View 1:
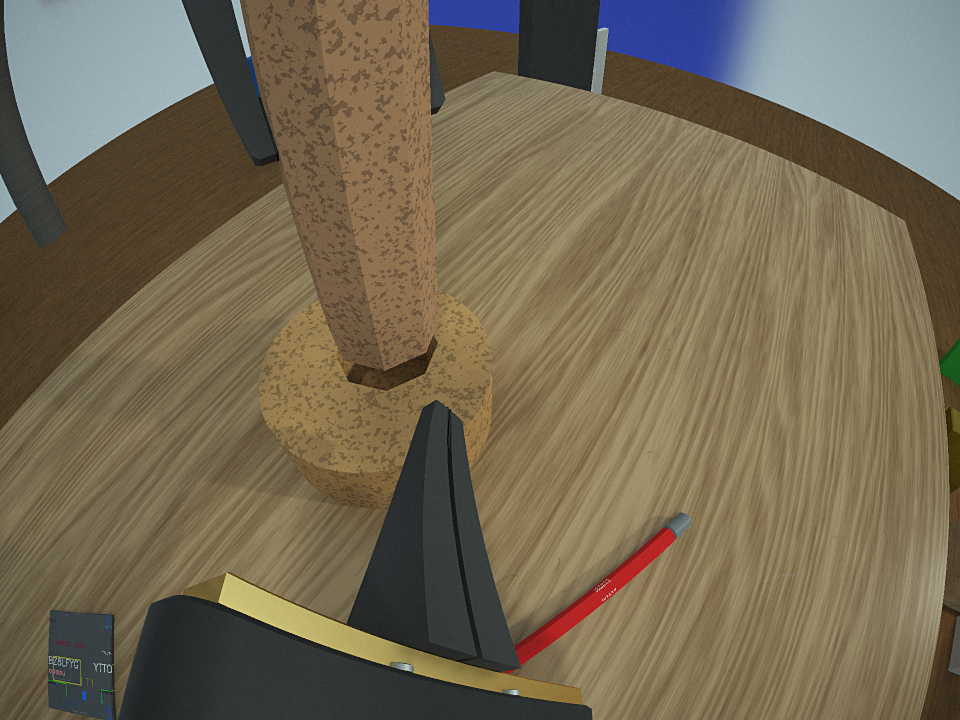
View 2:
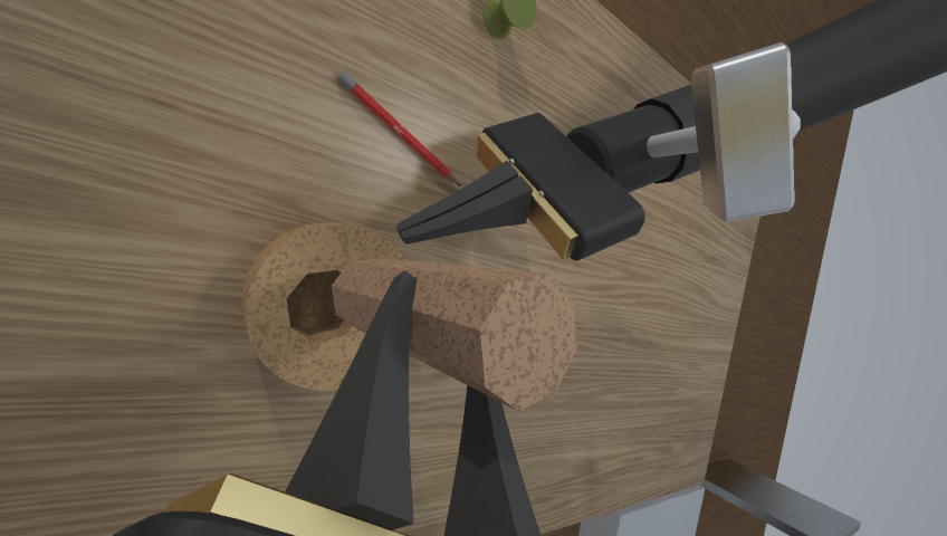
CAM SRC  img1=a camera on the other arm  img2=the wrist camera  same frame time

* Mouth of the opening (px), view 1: [386, 348]
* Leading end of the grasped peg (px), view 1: [383, 323]
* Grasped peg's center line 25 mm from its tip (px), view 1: [374, 273]
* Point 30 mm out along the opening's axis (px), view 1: [374, 297]
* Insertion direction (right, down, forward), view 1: [0.01, 0.62, 0.78]
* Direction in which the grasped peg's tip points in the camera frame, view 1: [-0.03, 0.56, 0.83]
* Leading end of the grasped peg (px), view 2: [367, 293]
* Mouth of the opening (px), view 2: [326, 306]
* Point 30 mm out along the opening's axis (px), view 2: [340, 317]
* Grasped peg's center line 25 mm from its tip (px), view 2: [386, 299]
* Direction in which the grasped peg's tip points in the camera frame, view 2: [-0.59, -0.05, 0.80]
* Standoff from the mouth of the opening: 34 mm
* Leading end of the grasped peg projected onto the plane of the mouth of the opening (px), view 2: [349, 284]
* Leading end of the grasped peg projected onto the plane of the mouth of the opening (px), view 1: [397, 380]
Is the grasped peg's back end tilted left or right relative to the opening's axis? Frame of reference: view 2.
Right
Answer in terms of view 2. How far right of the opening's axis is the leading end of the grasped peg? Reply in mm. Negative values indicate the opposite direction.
+14
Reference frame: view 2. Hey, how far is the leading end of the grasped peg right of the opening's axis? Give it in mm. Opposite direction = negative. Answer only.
+14
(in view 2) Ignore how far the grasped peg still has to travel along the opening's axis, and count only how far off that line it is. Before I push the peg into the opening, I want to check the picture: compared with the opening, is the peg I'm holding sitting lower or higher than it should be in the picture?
higher
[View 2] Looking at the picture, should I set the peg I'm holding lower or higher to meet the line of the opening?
lower
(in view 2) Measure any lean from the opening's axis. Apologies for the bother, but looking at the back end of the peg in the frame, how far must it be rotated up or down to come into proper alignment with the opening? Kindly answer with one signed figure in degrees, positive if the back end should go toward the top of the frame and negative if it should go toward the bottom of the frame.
-3°
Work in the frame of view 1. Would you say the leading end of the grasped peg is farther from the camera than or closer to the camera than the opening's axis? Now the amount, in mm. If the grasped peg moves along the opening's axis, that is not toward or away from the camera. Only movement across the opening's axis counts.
19 mm closer
